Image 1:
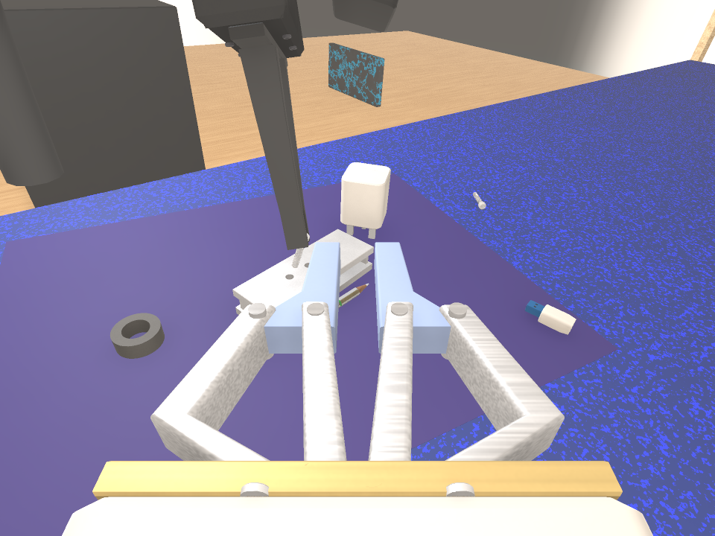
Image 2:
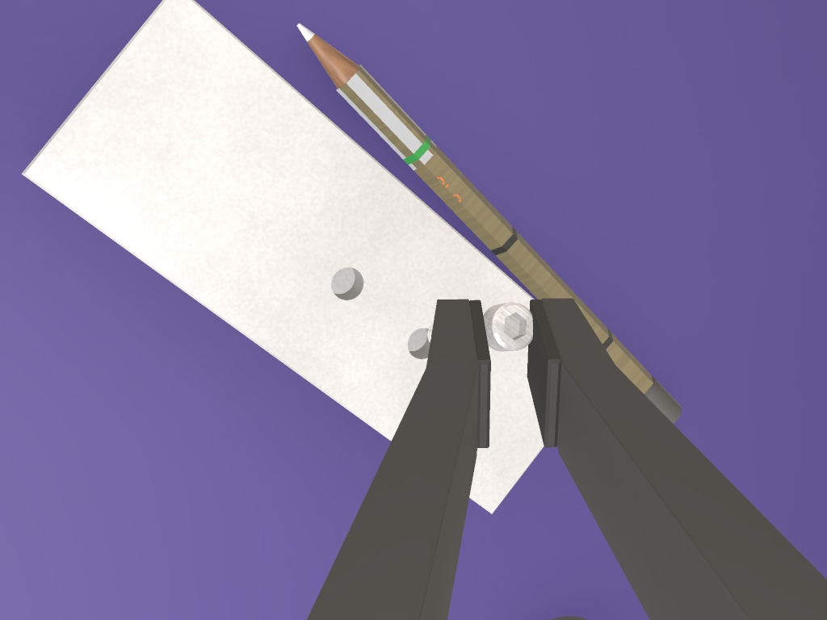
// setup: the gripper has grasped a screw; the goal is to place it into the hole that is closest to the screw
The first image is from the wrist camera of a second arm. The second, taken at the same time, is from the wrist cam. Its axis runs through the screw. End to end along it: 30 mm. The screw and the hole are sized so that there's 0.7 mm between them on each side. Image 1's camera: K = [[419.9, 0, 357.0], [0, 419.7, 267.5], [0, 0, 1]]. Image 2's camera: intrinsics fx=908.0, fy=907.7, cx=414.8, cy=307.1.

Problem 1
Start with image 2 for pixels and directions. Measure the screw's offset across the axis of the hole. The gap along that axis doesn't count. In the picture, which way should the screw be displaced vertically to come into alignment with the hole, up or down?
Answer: Down
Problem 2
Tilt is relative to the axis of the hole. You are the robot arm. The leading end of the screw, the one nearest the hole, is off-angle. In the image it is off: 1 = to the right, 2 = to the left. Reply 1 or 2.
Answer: 2
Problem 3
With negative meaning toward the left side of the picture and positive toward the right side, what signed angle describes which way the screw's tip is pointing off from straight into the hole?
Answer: -4°
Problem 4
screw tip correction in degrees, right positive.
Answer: 4
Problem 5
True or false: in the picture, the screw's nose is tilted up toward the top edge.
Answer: False
